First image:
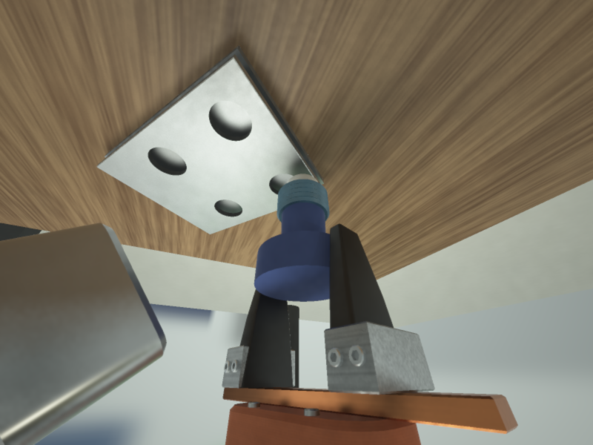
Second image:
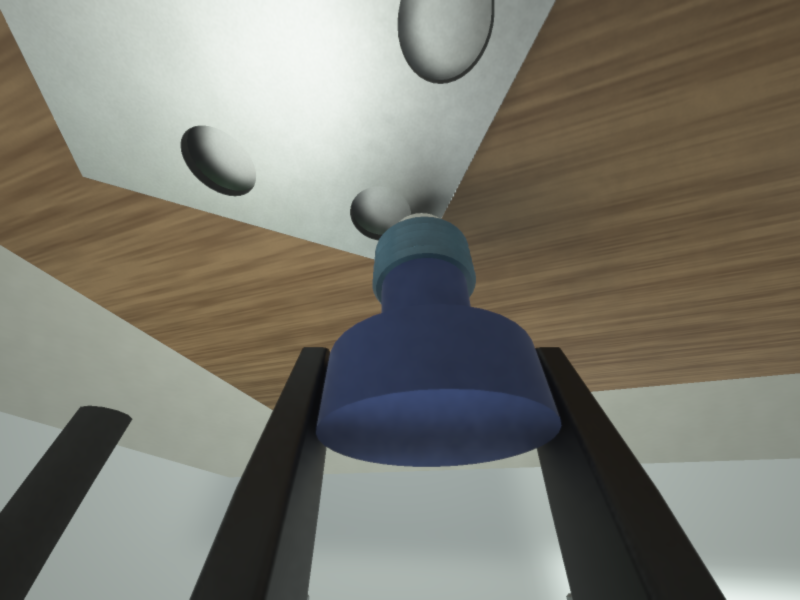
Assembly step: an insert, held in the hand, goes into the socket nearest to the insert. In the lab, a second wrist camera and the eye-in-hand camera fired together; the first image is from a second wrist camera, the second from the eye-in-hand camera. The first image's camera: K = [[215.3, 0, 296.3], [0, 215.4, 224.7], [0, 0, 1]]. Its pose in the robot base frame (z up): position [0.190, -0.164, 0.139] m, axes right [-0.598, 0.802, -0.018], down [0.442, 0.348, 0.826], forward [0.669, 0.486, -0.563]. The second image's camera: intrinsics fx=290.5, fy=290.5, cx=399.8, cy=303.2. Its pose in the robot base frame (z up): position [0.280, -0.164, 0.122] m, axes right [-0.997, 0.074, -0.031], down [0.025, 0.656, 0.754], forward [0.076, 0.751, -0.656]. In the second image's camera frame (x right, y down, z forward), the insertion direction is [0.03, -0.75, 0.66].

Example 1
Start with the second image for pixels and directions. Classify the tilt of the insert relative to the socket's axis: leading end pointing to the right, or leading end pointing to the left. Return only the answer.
left

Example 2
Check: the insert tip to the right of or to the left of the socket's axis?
right

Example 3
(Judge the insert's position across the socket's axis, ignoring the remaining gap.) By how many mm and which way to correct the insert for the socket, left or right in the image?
17 mm left

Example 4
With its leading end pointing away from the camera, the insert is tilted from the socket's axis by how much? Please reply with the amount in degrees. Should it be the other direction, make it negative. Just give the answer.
0

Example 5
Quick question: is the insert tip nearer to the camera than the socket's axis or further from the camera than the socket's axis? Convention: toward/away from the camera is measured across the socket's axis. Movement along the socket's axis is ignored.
further

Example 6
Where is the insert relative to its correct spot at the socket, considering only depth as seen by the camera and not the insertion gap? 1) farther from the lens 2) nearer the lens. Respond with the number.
1
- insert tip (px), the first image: (302, 185)
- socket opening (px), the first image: (284, 185)
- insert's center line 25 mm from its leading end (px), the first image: (303, 212)
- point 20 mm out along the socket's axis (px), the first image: (283, 205)
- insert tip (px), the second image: (420, 238)
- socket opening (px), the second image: (380, 215)
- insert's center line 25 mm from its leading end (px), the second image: (423, 282)
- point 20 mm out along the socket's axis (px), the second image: (376, 246)
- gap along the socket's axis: 10 mm
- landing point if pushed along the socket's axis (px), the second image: (419, 224)
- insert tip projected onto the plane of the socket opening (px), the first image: (302, 176)

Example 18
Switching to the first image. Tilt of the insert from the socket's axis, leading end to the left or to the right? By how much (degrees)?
left, 1°
